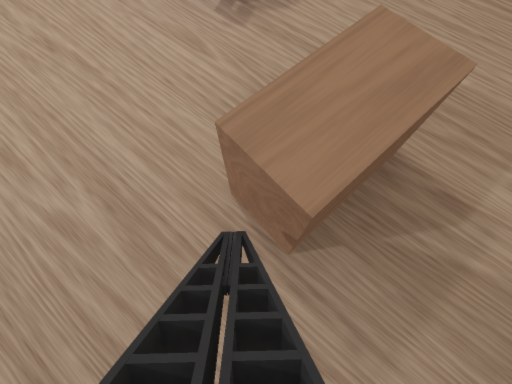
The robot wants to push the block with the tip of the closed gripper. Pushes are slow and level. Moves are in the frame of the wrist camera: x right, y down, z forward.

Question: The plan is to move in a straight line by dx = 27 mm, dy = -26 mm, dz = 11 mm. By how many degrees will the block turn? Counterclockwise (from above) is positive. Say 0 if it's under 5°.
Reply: 0

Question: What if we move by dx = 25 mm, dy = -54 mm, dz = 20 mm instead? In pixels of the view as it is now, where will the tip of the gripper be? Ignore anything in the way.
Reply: (281, 131)
